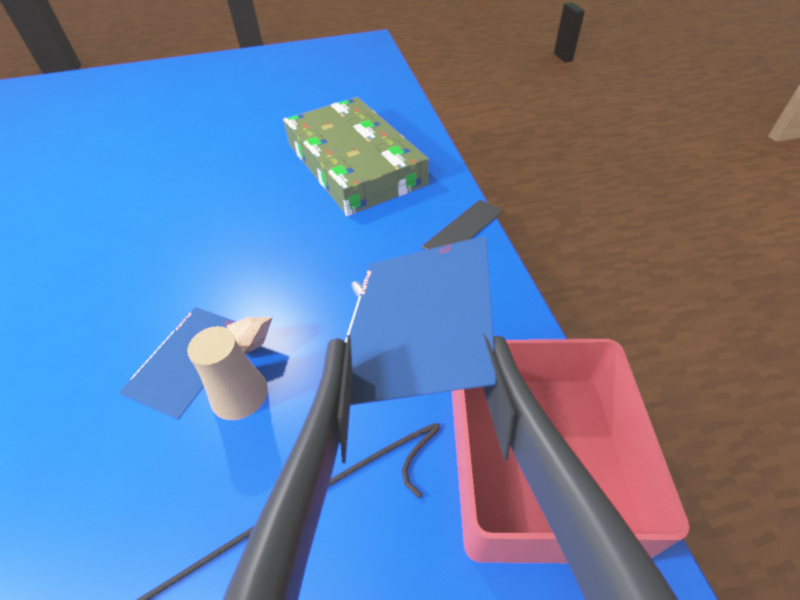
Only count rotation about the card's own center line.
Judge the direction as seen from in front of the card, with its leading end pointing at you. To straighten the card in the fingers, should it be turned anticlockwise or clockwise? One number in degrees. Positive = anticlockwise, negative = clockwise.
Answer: 20
